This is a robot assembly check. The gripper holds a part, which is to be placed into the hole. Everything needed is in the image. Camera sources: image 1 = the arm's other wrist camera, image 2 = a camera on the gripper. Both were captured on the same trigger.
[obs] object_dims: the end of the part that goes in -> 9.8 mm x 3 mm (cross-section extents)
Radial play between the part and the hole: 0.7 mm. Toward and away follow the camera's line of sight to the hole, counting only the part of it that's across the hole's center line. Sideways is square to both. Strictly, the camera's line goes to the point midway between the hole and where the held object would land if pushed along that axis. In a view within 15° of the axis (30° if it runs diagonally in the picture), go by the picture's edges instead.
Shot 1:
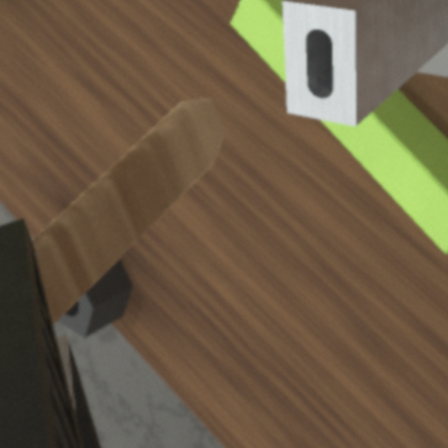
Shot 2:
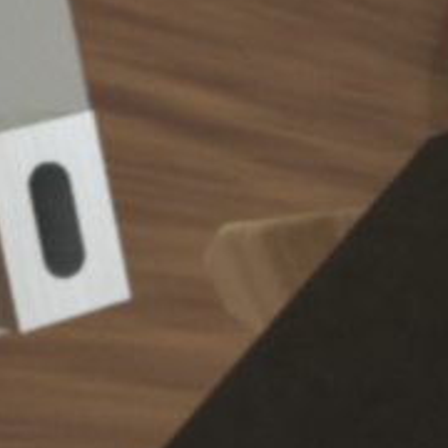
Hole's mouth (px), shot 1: (319, 64)
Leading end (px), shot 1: (213, 117)
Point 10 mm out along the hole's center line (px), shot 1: (284, 92)
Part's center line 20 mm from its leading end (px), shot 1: (125, 202)
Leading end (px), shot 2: (223, 281)
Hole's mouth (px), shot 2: (57, 220)
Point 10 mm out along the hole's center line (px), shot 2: (109, 224)
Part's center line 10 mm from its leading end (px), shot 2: (287, 276)
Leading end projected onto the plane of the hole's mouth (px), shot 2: (69, 263)
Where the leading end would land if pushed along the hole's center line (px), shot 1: (316, 37)

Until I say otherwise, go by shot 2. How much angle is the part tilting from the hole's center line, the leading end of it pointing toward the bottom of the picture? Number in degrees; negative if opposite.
6

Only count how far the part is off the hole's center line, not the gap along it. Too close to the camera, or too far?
Too far.

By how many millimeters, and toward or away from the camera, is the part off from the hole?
1.8 mm away from the camera.

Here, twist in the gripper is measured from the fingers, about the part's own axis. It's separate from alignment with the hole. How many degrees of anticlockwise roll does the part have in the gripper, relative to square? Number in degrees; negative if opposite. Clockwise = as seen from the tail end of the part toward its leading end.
-2

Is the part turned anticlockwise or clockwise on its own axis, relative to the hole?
Anticlockwise

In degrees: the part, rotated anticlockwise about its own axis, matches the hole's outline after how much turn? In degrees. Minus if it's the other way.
-13

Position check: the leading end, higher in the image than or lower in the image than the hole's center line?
Lower

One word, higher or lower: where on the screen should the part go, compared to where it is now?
higher
